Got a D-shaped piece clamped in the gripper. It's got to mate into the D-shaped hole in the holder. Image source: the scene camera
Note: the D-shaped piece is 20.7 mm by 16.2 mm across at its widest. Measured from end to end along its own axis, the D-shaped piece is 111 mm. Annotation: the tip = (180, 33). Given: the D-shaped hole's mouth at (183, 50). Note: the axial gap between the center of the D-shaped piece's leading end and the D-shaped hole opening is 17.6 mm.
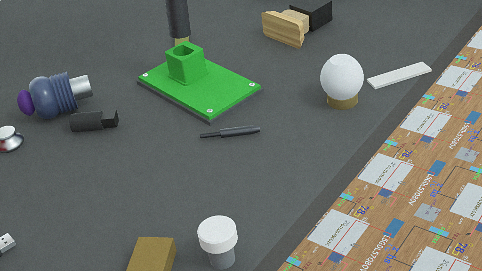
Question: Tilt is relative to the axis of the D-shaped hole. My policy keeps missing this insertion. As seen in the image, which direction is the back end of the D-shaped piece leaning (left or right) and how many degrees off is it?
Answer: Right, 4 degrees
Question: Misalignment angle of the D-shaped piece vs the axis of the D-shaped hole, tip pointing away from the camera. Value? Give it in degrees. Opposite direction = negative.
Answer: -4
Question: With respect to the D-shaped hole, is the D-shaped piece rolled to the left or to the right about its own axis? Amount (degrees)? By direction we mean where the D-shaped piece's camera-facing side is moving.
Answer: left, 1°
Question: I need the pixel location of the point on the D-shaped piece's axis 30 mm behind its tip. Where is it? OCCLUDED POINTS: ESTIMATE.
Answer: (176, 3)
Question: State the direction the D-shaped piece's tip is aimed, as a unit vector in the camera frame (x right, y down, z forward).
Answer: [0.07, 0.84, 0.55]
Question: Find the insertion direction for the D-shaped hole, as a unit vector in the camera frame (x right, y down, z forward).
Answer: [0.12, 0.79, 0.60]
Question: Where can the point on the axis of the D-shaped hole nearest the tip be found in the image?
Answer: (180, 33)
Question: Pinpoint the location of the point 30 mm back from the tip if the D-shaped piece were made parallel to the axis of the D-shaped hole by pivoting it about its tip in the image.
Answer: (174, 4)
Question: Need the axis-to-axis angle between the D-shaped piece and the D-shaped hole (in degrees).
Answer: 5°
